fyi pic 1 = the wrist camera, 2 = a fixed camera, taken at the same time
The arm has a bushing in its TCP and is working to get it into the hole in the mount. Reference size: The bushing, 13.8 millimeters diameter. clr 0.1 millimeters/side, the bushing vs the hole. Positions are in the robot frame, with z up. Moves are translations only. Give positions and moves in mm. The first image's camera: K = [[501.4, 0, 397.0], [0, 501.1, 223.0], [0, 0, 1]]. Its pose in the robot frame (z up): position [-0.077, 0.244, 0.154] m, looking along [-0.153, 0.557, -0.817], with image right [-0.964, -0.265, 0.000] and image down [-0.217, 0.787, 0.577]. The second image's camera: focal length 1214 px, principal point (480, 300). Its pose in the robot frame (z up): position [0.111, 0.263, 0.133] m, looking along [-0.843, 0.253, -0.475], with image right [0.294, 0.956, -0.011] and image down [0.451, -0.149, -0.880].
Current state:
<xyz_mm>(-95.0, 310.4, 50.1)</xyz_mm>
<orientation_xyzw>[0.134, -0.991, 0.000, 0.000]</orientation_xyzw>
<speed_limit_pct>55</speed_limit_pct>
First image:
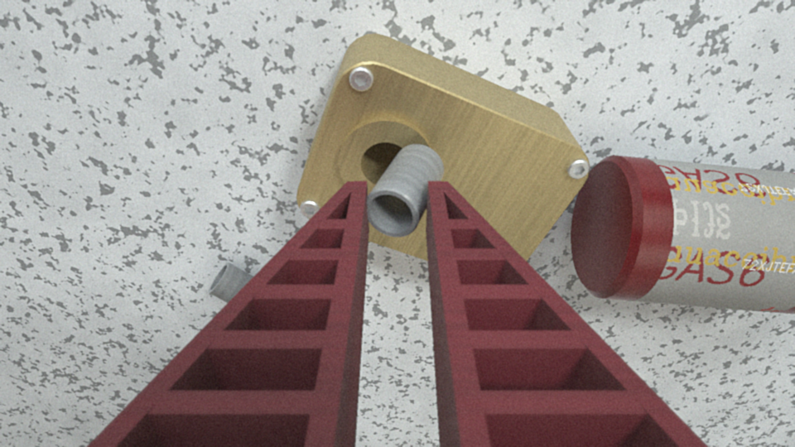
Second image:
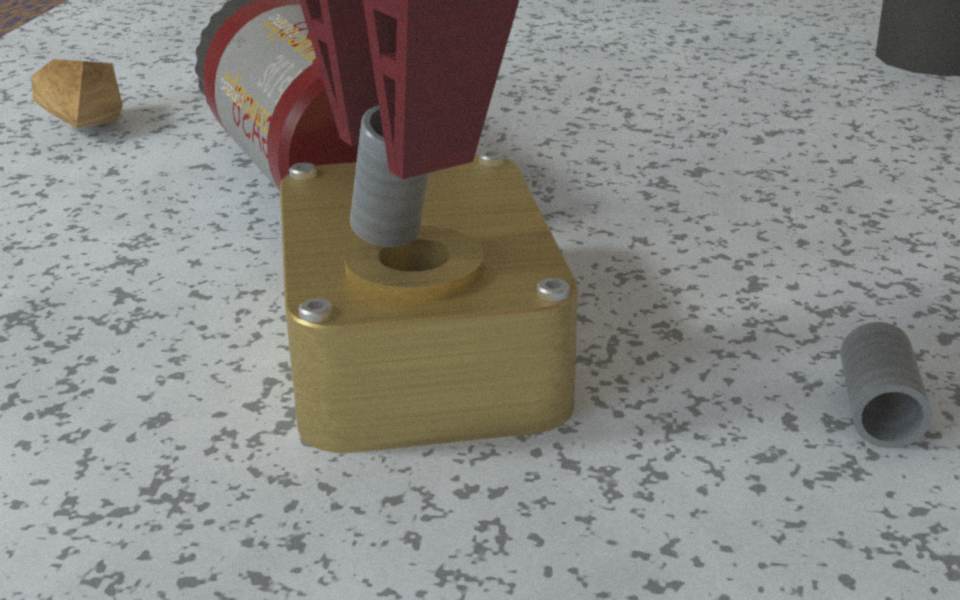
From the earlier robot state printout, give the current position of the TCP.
(-95.0, 310.4, 50.1)
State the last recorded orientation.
[0.134, -0.991, 0.000, 0.000]
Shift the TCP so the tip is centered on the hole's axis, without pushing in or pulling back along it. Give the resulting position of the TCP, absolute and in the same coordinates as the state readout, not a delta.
(-86.4, 313.9, 50.1)
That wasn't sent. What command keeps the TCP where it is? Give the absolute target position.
(-95.0, 310.4, 50.1)
